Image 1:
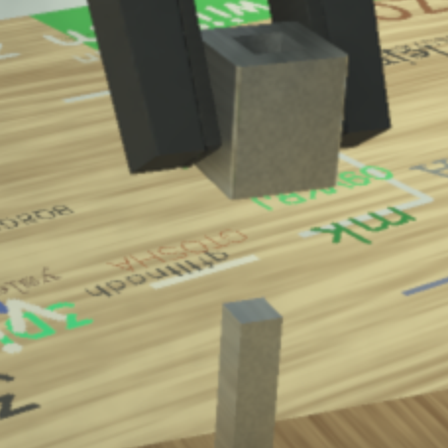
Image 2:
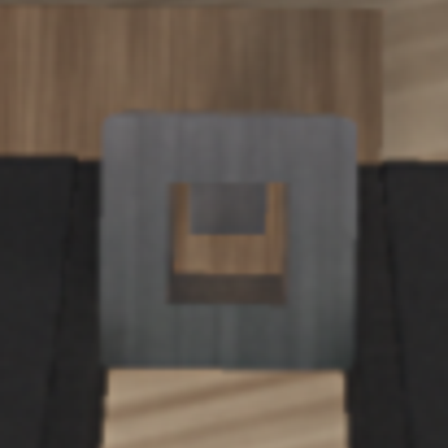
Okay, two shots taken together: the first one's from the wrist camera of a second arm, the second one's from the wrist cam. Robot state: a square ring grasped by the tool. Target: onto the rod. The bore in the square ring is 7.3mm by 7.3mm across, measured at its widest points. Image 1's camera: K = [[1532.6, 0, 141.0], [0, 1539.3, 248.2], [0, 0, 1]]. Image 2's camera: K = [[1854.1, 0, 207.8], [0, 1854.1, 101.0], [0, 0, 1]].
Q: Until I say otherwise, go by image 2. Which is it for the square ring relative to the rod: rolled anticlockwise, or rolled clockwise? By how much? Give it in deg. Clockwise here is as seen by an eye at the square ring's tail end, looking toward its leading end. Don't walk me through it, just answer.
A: 0°
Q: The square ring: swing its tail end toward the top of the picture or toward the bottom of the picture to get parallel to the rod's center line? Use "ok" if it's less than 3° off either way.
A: ok
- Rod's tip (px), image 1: [252, 310]
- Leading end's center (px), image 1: [259, 172]
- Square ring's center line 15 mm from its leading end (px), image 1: [267, 63]
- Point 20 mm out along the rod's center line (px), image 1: [261, 174]
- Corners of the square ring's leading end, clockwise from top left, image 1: [184, 158], [286, 145], [338, 188], [230, 202]
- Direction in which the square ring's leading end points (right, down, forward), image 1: [-0.03, 0.90, 0.43]
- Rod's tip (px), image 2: [227, 196]
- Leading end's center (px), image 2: [228, 220]
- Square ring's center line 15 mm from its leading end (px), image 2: [228, 239]
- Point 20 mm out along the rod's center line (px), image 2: [227, 215]
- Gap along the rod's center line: 20.1 mm
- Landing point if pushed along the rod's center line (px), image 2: [228, 200]
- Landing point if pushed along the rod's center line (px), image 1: [250, 309]
